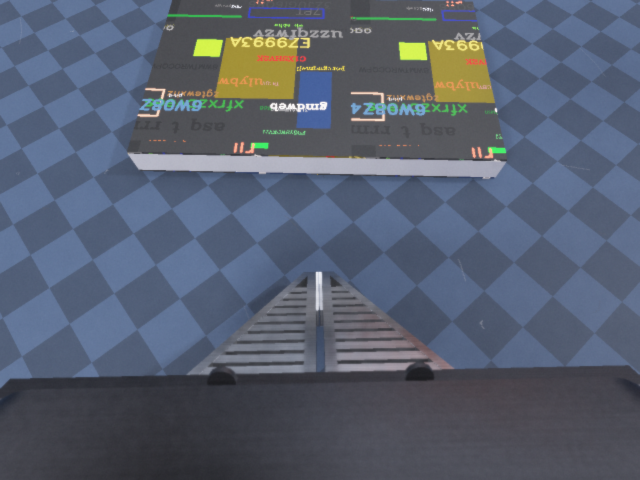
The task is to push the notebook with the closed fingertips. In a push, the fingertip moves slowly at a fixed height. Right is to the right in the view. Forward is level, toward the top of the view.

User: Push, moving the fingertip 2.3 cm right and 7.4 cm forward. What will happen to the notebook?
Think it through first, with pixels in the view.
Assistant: The push goes from [318, 279] to [376, 106].
In the view, it goes mostly up.
The center of mass is at [319, 79].
The push's line passes right of the center of mass.
Pushing up, right of the center of mass, turns it counterclockwise.
Answer: It slides, and turns counterclockwise by about 15° (seen from above).

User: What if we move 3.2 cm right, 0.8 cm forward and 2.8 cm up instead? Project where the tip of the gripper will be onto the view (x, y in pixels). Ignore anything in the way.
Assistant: [438, 217]

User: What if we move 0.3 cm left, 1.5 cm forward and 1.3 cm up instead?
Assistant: [307, 220]

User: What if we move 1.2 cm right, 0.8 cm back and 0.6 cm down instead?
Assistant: [354, 307]
